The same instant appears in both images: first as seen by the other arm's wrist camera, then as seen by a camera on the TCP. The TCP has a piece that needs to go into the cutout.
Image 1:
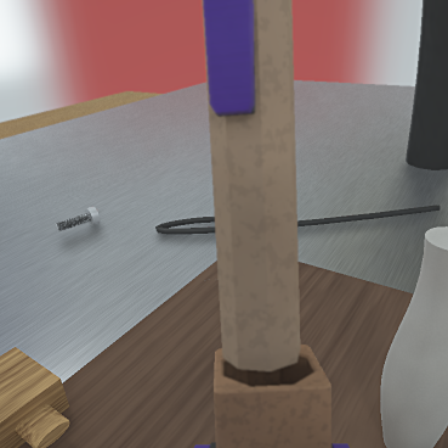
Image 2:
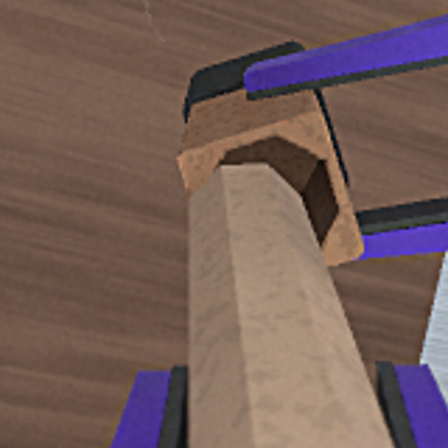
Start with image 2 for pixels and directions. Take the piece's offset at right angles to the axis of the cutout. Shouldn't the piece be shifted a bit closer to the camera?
Yes
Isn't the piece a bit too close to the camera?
No
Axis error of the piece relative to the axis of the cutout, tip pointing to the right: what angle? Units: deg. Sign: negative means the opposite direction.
-3
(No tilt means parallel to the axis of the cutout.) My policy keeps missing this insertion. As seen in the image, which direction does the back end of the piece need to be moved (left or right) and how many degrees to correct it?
Left, 3 degrees
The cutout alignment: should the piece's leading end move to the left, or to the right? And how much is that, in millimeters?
4.4 mm right
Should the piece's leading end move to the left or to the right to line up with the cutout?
Right
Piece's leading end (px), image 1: (262, 353)
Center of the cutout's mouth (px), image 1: (267, 365)
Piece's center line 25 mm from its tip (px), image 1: (258, 255)
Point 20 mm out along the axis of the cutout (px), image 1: (264, 283)
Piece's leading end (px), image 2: (245, 220)
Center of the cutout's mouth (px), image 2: (271, 205)
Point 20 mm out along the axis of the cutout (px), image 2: (275, 248)
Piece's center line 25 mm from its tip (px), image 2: (255, 278)
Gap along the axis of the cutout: 1.1 mm
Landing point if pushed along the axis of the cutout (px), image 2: (245, 217)
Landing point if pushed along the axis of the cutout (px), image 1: (262, 357)
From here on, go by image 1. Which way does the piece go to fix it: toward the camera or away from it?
Toward the camera, 4.7 mm.
